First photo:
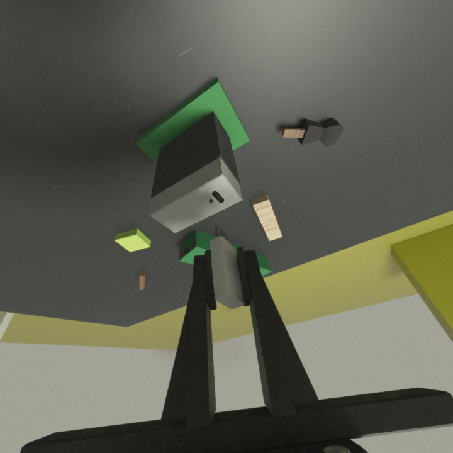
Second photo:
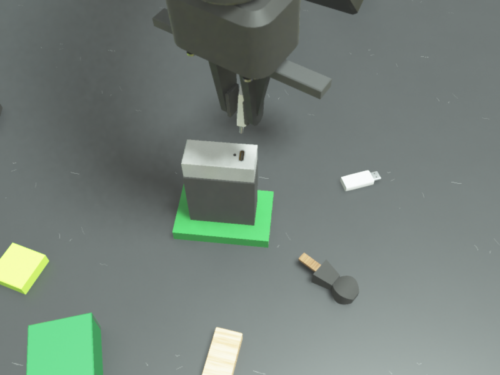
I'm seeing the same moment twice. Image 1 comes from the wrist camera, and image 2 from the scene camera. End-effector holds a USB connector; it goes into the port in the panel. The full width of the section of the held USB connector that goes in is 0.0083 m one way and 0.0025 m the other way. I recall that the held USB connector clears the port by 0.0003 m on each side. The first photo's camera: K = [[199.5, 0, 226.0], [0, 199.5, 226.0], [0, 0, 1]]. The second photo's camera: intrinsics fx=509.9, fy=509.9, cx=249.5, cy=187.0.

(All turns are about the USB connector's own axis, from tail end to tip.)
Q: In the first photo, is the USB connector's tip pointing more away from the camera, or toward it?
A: away

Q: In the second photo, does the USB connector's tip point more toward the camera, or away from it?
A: away

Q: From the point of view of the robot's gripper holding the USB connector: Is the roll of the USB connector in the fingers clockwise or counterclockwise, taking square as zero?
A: counterclockwise

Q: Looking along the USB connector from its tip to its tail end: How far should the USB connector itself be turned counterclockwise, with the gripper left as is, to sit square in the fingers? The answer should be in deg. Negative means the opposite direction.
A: +28
